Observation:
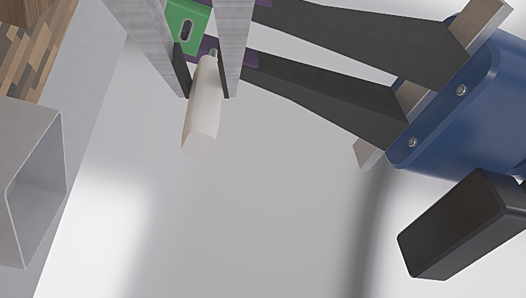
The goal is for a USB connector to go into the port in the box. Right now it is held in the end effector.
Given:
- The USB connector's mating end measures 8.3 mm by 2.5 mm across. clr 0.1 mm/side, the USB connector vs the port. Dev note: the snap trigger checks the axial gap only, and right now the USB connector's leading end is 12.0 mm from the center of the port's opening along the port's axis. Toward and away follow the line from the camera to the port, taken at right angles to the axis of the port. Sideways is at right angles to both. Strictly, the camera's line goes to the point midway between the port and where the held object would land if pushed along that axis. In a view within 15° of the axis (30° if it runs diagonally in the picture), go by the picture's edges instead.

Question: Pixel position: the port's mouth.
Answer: x=186, y=30

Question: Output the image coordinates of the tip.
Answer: x=210, y=57

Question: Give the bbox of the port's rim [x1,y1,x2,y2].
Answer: [180, 20, 191, 40]

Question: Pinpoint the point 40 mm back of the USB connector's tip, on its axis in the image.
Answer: x=198, y=141

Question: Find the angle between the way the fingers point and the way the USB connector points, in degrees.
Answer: 68 degrees

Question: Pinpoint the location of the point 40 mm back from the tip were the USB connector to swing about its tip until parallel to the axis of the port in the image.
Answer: x=193, y=137

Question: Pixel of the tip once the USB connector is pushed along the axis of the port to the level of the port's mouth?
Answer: x=214, y=39

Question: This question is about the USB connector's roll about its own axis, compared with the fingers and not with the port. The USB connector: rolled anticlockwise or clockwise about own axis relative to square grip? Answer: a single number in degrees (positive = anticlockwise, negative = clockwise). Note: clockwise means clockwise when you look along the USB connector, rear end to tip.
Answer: -26

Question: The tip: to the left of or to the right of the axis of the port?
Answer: right

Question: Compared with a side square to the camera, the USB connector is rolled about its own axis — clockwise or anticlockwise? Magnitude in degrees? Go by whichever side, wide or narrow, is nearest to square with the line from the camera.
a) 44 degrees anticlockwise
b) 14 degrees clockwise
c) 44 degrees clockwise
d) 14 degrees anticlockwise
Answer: b

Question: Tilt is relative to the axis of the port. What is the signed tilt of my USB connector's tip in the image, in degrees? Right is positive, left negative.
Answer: -2°

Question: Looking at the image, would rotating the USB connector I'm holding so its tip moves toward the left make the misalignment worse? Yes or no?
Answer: Yes
